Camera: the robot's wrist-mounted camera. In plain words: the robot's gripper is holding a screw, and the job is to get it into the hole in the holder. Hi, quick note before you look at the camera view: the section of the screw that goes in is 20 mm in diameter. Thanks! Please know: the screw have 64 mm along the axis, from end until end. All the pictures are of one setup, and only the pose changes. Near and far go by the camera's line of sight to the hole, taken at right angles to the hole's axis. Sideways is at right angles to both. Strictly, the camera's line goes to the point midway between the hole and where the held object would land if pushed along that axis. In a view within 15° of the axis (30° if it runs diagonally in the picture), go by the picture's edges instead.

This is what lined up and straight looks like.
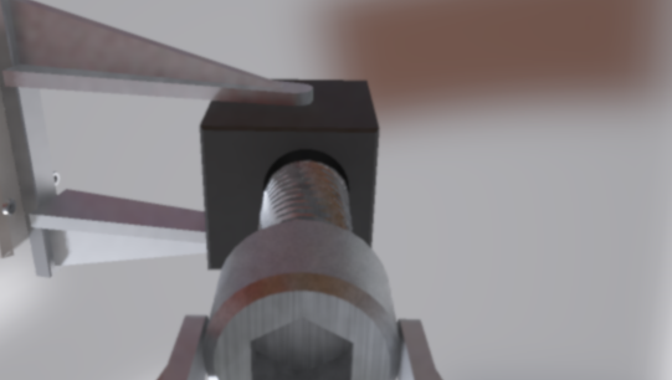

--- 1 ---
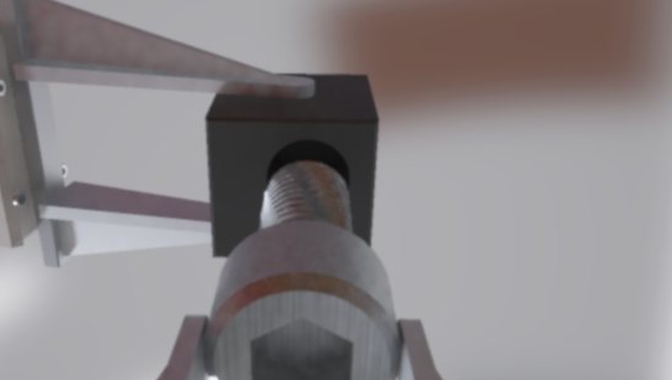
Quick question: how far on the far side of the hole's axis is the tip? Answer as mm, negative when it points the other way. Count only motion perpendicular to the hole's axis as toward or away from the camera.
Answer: 0

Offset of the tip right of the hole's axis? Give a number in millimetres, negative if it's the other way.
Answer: 0

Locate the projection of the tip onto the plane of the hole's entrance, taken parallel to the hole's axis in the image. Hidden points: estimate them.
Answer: [307, 179]

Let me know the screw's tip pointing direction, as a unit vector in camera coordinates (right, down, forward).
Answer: [0.02, -0.46, 0.89]

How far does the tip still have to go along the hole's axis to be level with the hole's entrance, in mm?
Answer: 12 mm

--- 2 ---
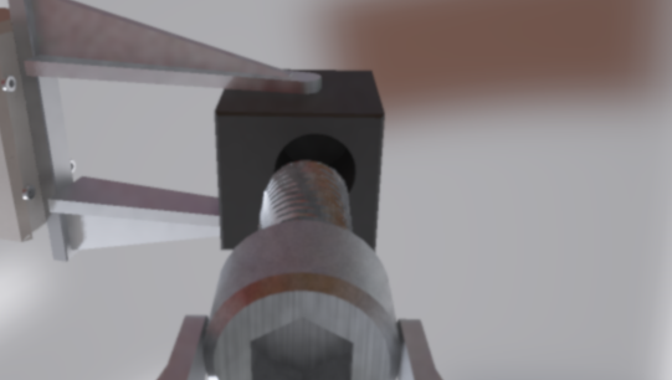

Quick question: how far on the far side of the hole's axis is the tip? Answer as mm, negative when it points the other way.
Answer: 0

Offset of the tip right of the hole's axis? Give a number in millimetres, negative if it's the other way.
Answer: -2

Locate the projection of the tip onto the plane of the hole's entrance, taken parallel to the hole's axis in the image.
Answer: [306, 174]

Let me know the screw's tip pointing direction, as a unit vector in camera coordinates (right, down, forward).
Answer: [0.02, -0.46, 0.89]

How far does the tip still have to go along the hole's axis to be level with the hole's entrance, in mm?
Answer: 15 mm

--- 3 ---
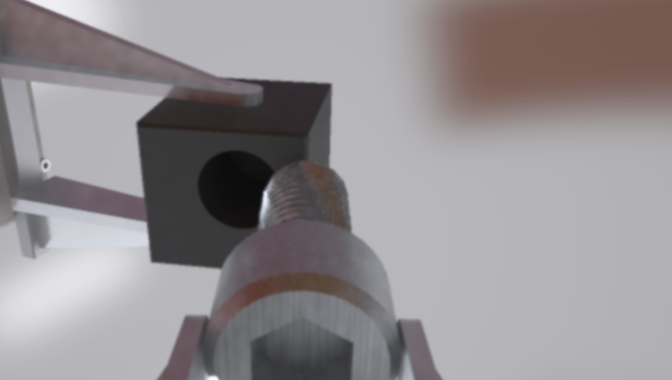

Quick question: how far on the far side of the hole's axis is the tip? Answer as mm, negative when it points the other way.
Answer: -8

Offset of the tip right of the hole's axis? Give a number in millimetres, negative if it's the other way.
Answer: 15

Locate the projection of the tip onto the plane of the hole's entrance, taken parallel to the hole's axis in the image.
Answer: [308, 192]

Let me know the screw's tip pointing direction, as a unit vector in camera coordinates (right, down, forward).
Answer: [0.02, -0.46, 0.89]

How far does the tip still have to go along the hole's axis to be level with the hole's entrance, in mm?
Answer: 3 mm

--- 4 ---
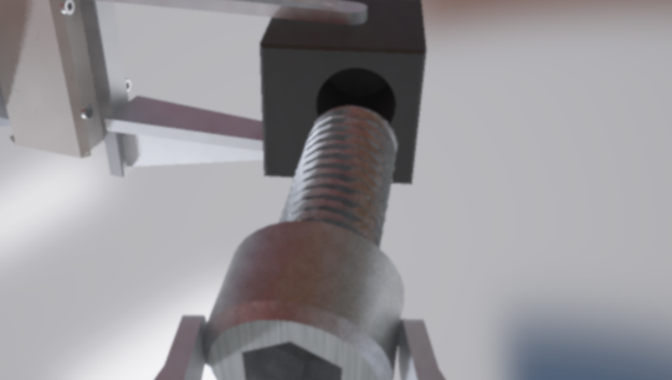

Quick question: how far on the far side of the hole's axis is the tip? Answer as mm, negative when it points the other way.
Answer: -5

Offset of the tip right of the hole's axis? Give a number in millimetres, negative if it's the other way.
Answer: 0

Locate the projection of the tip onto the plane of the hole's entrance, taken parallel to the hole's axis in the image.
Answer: [359, 86]

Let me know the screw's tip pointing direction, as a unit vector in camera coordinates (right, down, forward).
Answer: [0.21, -0.68, 0.70]

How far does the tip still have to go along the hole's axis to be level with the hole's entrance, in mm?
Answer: 31 mm
